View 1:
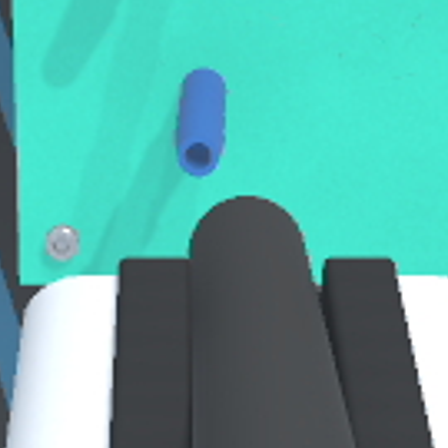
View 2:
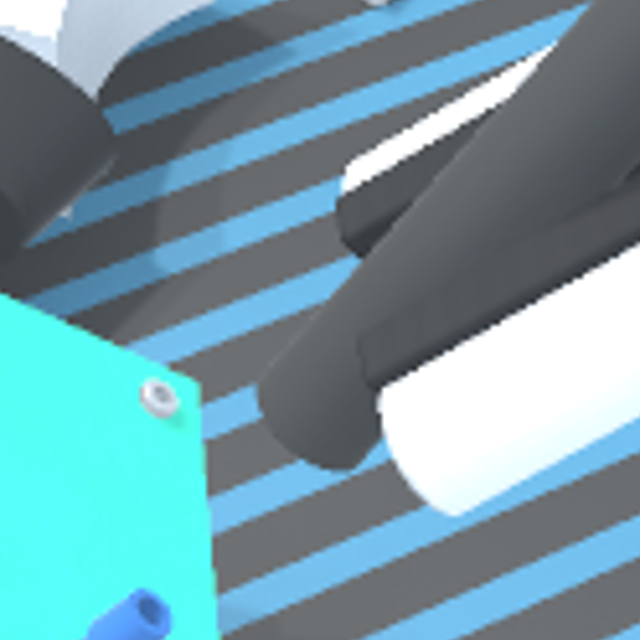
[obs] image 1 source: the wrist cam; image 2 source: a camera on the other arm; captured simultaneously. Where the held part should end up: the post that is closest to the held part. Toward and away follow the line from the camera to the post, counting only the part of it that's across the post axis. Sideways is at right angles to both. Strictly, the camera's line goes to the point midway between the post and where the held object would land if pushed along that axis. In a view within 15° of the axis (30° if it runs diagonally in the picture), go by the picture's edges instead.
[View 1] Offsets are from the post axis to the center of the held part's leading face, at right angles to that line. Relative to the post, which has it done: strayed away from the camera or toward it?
away

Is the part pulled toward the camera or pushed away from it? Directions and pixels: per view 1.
pushed

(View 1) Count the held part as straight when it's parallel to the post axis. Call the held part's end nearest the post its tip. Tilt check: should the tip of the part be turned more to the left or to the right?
right

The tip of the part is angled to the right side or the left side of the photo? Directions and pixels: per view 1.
It is angled to the left side.

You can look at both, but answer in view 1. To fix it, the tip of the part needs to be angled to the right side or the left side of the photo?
It needs to be angled to the right side.

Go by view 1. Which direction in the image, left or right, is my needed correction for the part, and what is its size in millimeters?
Left, 5.0 mm

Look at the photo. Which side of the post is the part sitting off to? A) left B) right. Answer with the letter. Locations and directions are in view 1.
B
